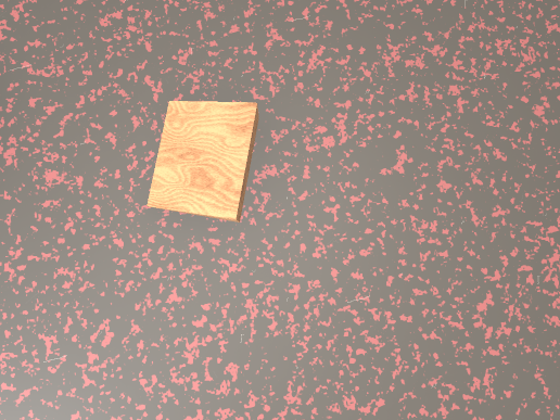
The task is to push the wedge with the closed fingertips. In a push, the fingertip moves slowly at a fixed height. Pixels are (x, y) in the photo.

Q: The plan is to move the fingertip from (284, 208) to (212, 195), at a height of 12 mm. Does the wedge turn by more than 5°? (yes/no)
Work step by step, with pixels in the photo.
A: In the photo, it goes mostly left.
The center of mass is at (214, 160).
The push's line passes below the center of mass.
Pushing left, below the center of mass, turns it clockwise.
Answer: yes
